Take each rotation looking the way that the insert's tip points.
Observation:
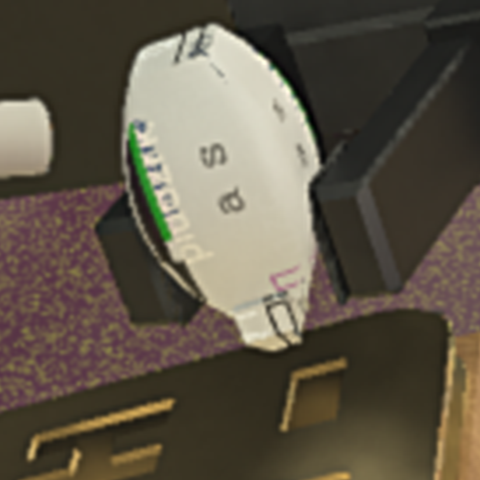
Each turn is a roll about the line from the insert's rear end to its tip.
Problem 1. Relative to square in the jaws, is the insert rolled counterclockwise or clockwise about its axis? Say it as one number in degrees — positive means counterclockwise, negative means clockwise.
17
